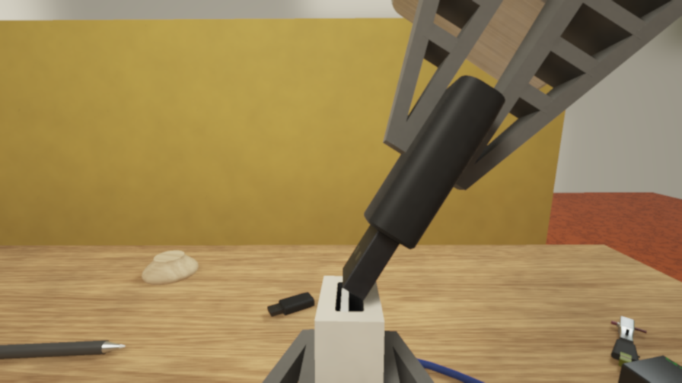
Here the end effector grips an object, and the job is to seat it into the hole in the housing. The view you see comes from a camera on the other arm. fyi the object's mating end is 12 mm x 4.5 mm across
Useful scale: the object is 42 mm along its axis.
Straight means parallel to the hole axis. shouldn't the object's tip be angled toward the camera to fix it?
no
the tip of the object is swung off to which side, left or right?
left
